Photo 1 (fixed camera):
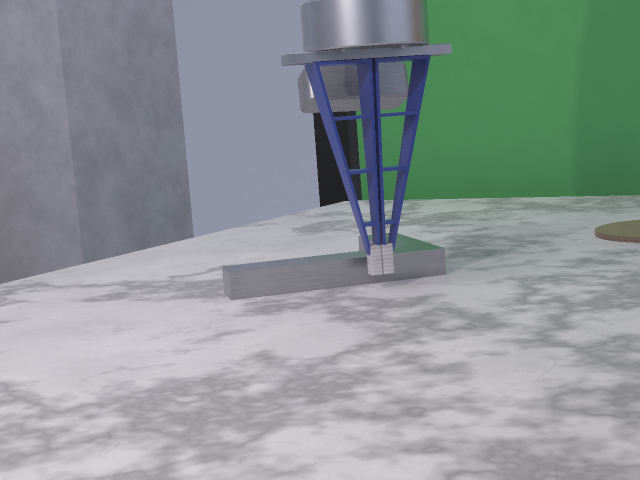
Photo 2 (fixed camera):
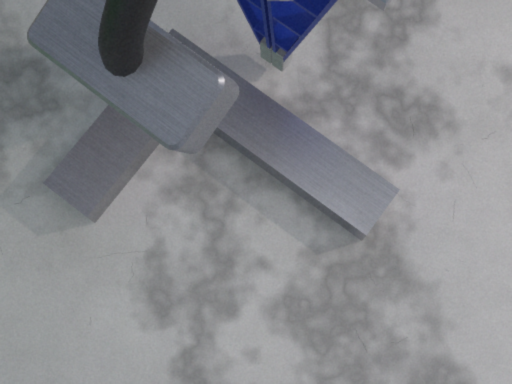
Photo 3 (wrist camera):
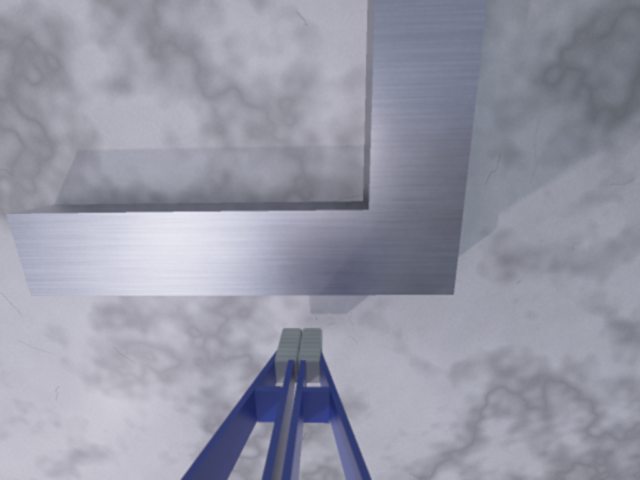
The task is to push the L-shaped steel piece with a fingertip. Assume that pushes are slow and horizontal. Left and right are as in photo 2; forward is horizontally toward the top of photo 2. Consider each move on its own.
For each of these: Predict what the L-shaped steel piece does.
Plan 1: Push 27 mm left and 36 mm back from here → It slides along with almost no turn.
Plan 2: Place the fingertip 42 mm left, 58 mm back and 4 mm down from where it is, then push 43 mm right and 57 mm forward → It slides along with almost no turn.
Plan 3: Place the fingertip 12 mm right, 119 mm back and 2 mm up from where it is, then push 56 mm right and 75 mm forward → It slides, and turns counterclockwise by about 30° (seen from above).
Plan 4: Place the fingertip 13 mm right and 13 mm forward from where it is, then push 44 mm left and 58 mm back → It slides along with almost no turn.
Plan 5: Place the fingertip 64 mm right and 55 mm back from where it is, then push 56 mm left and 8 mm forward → It slides, and turns clockwise by about 10° (seen from above).
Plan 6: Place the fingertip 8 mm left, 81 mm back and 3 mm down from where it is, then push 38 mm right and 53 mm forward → It slides, and turns counterclockwise by about 30° (seen from above).
